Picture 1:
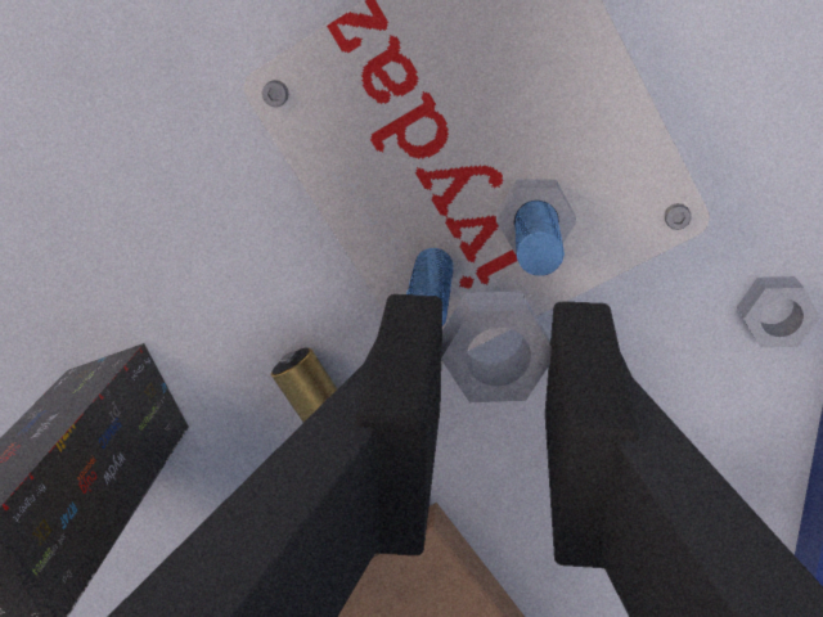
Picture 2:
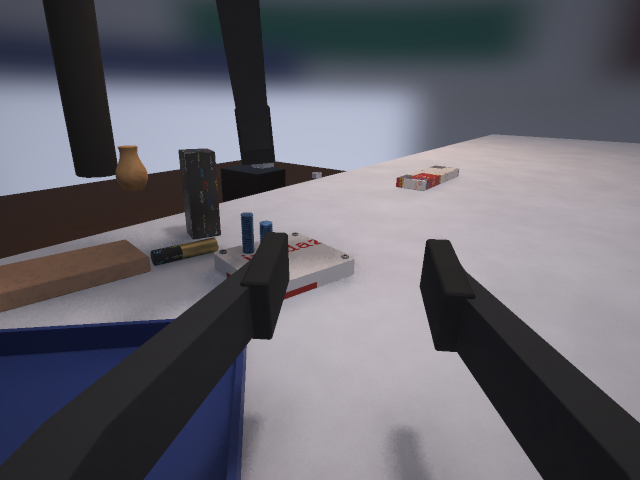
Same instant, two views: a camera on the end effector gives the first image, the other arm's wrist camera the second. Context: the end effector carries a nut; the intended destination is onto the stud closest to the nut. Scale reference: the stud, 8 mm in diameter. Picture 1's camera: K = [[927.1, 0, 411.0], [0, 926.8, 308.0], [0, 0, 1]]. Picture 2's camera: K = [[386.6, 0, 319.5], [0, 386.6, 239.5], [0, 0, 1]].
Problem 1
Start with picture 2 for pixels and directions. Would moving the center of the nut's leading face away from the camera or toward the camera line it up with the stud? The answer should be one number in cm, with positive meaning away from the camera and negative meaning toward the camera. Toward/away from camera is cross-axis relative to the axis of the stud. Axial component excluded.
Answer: -0.76

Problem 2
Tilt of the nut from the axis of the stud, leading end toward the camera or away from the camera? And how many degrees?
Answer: Away, 7.5 deg
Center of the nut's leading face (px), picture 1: x=492, y=335
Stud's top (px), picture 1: x=540, y=254
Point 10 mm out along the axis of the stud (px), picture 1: x=542, y=275
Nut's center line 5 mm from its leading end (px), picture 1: x=496, y=351
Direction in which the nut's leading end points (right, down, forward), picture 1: [-0.04, -0.38, 0.92]
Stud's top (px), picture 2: x=265, y=222
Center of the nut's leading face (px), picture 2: x=262, y=165
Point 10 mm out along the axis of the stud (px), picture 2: x=265, y=206
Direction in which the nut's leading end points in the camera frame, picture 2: [-0.03, 0.89, 0.46]
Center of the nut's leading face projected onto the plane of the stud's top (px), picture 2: x=264, y=218
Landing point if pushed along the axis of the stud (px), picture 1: x=494, y=257

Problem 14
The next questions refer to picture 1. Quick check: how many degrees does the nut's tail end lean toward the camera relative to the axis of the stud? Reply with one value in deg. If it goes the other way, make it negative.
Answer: -1.0
